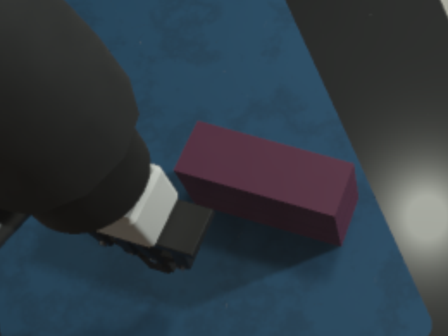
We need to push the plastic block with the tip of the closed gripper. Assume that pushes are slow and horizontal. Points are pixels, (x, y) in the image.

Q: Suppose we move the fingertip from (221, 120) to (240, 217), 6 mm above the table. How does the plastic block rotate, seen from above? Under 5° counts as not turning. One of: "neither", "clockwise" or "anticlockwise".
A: anticlockwise
